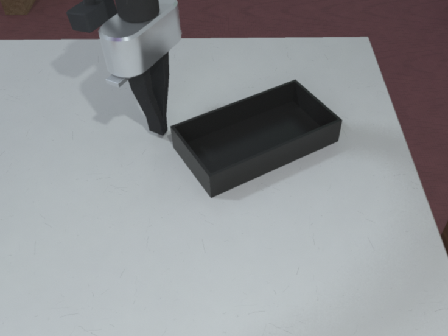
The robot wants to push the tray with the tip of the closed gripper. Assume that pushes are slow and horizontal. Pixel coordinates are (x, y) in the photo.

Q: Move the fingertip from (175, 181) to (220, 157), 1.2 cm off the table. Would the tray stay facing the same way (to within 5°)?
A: Yes

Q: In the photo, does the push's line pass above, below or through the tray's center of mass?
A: Through it

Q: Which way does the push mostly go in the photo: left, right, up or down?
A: right
